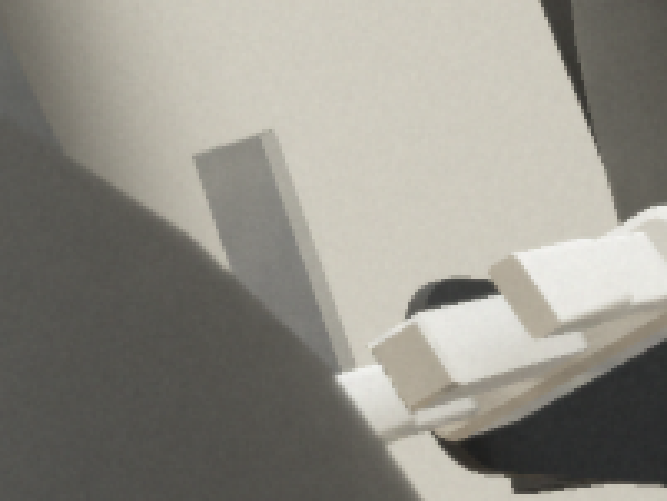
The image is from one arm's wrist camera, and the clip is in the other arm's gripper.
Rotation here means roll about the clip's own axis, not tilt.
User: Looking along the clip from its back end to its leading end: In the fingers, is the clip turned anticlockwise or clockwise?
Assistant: clockwise

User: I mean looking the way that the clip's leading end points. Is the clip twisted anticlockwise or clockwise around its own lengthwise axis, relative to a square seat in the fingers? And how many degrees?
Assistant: clockwise, 17°

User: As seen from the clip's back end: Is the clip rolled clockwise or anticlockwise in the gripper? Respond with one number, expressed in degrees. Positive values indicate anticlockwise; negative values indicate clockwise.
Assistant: -17
